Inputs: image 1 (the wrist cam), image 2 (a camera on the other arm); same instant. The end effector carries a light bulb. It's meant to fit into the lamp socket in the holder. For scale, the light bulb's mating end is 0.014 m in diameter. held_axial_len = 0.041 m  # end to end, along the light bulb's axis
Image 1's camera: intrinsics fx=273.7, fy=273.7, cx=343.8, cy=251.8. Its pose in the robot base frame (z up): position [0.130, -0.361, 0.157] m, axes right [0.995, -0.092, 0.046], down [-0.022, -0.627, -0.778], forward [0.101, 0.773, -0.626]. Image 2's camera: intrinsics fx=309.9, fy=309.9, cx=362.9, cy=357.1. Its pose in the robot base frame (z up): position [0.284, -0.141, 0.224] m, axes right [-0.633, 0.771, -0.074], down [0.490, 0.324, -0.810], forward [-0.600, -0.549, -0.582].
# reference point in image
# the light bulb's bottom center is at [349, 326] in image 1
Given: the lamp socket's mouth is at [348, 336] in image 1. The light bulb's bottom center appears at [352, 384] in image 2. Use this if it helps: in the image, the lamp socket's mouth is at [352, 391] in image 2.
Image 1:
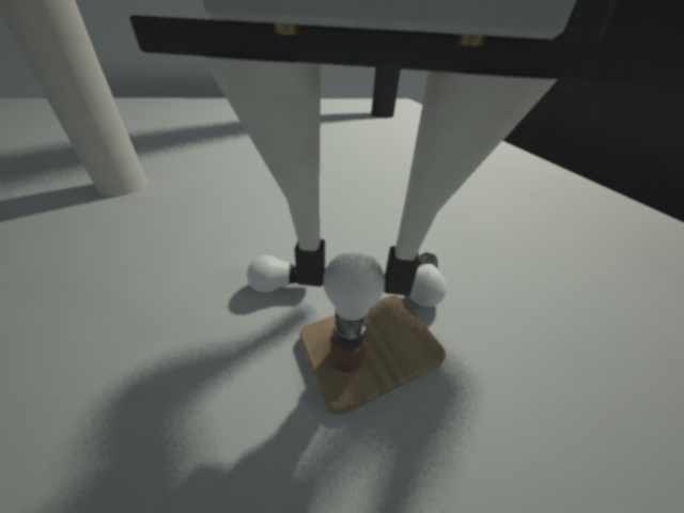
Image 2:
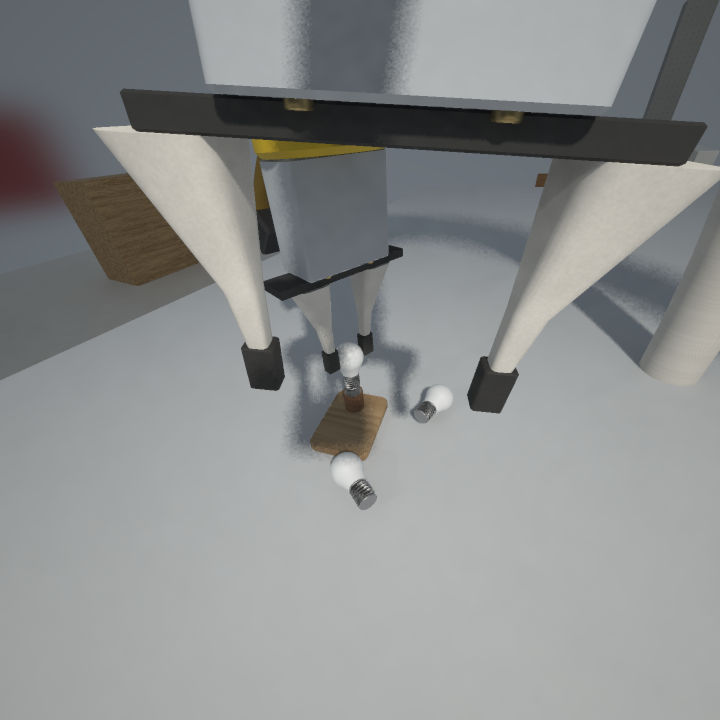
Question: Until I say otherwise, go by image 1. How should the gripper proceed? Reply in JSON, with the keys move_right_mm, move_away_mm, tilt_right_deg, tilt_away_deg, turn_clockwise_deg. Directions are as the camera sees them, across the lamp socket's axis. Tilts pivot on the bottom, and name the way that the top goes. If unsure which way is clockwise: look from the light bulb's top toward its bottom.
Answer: {"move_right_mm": 0.0, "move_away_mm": -0.1, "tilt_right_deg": 0, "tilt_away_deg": 0, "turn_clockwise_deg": 0}
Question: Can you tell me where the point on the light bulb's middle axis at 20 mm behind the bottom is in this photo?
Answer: [352, 297]
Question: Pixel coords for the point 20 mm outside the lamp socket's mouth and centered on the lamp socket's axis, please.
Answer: [351, 308]
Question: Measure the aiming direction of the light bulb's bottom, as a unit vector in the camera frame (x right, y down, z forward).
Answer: [-0.05, 0.78, 0.63]
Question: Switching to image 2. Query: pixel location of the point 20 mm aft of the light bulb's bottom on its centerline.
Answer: [349, 366]
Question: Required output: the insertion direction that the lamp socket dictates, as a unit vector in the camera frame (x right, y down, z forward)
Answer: [0.07, 0.81, 0.58]
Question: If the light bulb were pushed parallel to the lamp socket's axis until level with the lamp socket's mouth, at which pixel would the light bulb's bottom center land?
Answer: [352, 391]
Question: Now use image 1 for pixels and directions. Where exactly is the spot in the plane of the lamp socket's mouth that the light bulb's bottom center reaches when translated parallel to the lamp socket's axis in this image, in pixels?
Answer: [348, 336]
